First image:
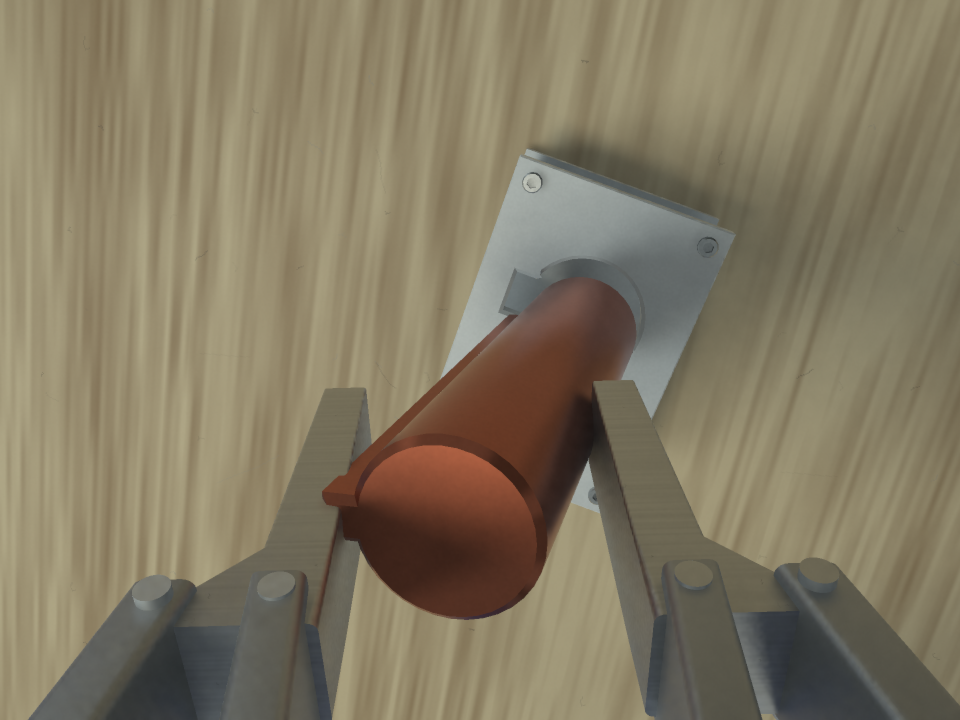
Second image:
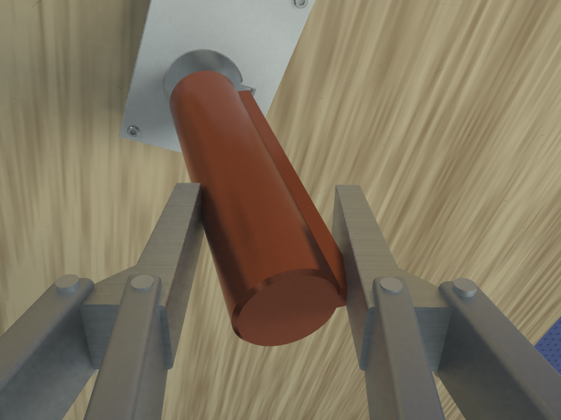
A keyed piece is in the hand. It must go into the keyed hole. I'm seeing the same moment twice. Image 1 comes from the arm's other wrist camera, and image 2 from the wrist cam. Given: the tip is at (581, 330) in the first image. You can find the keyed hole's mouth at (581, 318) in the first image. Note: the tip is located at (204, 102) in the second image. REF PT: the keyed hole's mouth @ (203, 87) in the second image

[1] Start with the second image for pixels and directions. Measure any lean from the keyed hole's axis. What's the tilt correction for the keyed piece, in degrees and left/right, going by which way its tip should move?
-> 9.7° right

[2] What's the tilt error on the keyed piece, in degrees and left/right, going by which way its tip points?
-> 9.7° left

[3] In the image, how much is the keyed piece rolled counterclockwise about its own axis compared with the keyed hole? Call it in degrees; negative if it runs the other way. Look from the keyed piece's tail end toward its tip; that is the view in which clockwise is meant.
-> 20.9

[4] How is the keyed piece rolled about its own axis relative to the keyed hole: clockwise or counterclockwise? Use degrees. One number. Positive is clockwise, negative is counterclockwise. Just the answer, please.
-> -20.9

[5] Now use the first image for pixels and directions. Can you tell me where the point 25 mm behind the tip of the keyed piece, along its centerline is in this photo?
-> (562, 357)

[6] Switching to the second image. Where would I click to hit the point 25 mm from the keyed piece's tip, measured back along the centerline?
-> (216, 133)

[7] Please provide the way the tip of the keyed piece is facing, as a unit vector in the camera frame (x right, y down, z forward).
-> [-0.29, -0.62, 0.73]

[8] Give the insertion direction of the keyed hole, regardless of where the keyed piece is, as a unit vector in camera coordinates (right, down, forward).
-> [-0.13, -0.64, 0.76]

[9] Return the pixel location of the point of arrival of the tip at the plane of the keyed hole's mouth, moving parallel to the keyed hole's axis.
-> (203, 87)

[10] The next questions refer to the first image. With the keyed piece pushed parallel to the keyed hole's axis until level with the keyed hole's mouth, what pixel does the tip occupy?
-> (581, 318)
